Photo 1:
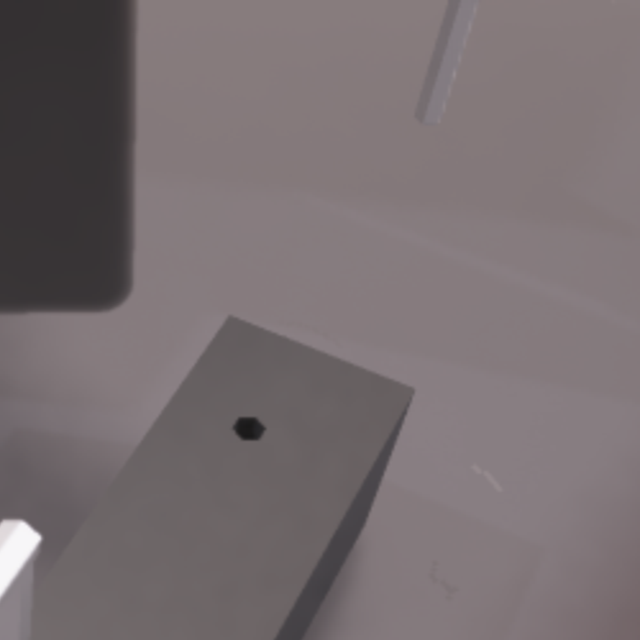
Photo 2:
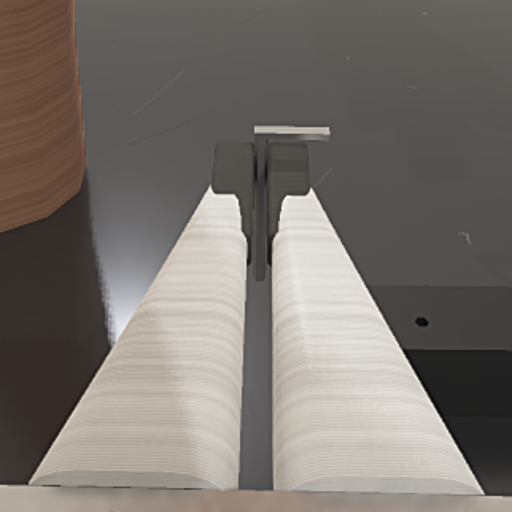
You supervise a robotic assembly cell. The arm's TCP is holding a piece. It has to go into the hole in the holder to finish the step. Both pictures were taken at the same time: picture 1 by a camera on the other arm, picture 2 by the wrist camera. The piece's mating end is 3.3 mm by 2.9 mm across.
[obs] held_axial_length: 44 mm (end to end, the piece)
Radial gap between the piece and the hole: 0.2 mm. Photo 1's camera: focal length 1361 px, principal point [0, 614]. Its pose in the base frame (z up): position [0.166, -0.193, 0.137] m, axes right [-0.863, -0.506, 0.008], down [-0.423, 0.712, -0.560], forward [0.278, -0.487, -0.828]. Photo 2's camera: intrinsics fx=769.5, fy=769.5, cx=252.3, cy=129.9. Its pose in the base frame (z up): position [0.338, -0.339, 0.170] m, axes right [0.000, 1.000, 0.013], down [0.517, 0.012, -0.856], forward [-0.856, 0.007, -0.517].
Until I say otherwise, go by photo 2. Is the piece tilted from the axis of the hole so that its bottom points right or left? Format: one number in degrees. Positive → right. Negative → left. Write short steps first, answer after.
Bottom at [259, 278]
30 mm back along its center line: [260, 179]
If it were straight, that would be at [261, 179]
The difference has a component of 0.6 px left
At about 4.3 px/mm, that's 0.6 / 4.3 = 0.1 mm
Its top leans asin(0.1 / 30) = 0° that way
So: 0
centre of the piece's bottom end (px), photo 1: [427, 118]
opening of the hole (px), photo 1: [249, 428]
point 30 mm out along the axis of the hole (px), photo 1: [301, 207]
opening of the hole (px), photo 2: [422, 321]
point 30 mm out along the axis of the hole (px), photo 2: [437, 230]
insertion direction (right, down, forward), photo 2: [-0.01, 0.86, 0.52]
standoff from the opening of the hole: 13.5 mm
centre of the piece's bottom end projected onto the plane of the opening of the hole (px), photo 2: [258, 317]
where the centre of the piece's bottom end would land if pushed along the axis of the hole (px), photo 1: [398, 211]

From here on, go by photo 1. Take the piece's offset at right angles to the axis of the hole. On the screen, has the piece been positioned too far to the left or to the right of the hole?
It has been positioned too far to the right.

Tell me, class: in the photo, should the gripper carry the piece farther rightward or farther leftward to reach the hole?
It should carry it farther leftward.
